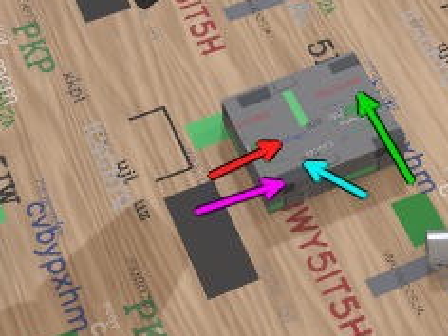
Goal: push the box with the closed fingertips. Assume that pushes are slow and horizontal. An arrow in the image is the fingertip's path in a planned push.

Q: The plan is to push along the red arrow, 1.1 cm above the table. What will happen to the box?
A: It slides along with almost no turn.
